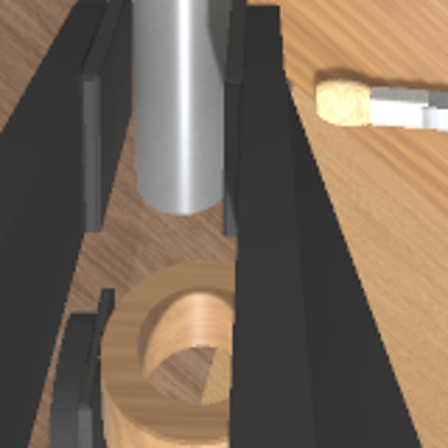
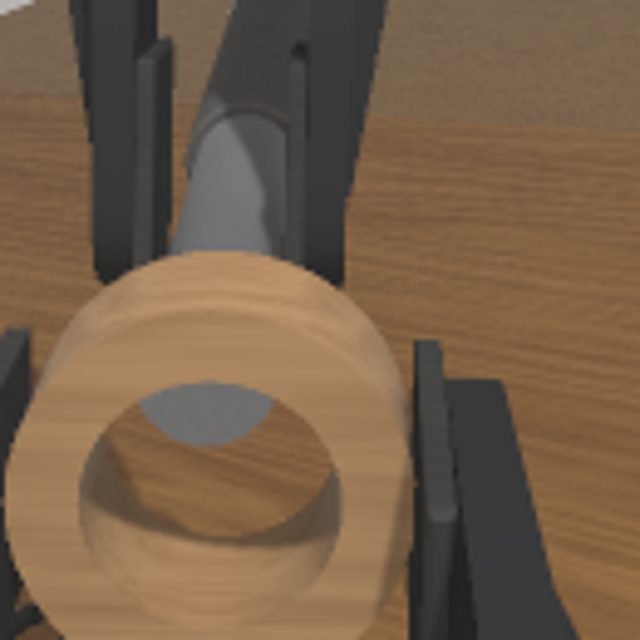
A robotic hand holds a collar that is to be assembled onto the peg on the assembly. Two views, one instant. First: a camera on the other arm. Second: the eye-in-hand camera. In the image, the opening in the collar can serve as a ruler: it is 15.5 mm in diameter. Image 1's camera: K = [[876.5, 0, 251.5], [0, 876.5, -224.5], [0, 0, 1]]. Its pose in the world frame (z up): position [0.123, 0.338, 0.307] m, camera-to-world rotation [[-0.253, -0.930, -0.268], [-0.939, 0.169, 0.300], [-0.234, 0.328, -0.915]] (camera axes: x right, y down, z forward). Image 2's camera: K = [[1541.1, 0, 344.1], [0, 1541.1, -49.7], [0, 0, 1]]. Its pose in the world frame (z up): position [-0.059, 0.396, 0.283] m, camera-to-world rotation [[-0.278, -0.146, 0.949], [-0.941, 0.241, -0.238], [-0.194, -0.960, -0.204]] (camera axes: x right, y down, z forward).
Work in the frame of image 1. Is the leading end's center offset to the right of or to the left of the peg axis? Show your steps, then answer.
Leading end at (201, 341), peg at (183, 178)
Gap along the axis ≈ 18.8 mm
Pushed straight on, it lands at (201, 215)
Its miss has a component of 18.2 px to the right
Scale that way ≈ 8.6 px/mm
Offset = 18.2 / 8.6 = 2.1 mm
So: Right
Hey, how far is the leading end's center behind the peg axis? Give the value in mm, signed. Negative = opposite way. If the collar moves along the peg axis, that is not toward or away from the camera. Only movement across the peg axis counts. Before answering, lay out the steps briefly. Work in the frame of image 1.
Image 1: leading end at (201, 341), peg at (183, 178)
Image 2: leading end at (222, 426), peg at (205, 379)
Let g be the gap along the axis, d the offset away from image 1's camera, and s the offset to the right in image 1
s ≈ 2.1 mm
In image 1 it looks 17.8 mm out along the axis: 0.74 g - 0.67 d + 0.01 s = 17.8
In image 2 it looks 2.7 mm out along the axis: 0.43 g + 0.9 d - 0.08 s = 2.7
Solving: g = 18.8 mm, d = -5.8 mm
So: -5.8
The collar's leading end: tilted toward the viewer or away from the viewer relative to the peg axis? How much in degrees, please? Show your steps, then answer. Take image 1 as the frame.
Leading end at (201, 341)
10 mm back along its center line: (201, 403)
If it were straight, that would be at (201, 403)
The difference has a component of 0.0 px toward the viewer
At about 7.95 px/mm, that's 0.0 / 7.95 = 0.0 mm
Its rear end leans asin(0.0 / 10) = 0° that way
So: 0°
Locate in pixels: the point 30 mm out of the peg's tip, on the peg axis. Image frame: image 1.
(184, 367)
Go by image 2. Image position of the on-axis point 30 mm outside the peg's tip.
(163, 605)
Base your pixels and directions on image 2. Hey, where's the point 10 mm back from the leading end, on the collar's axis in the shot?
(210, 506)
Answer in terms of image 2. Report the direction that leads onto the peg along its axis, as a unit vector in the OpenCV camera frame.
[-0.01, -0.16, 0.99]
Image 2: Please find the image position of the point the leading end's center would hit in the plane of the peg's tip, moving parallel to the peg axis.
(240, 311)
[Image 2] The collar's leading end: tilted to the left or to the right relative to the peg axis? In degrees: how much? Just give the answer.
0°
